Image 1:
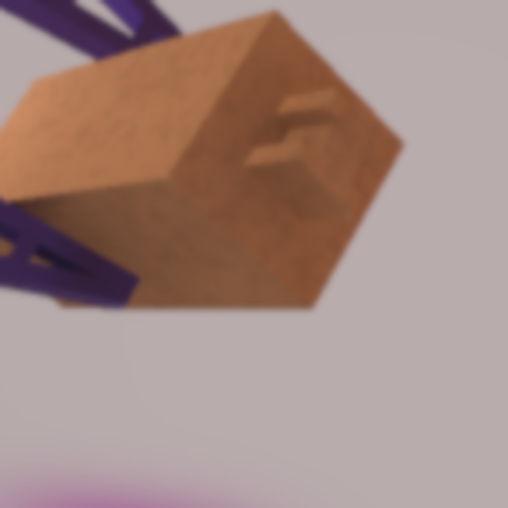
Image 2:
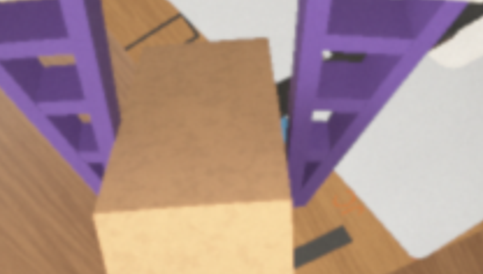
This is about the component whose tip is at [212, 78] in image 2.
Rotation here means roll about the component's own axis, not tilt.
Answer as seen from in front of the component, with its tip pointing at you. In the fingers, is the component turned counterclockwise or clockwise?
Clockwise
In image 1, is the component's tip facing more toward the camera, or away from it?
Toward
